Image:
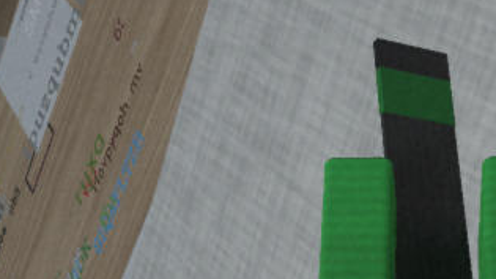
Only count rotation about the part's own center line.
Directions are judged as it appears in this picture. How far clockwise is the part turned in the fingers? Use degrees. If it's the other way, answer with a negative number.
32
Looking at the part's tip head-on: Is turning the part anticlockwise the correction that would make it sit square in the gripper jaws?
no
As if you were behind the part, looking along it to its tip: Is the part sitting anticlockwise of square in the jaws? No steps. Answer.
no
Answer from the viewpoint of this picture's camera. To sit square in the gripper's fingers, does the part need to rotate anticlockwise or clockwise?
anticlockwise
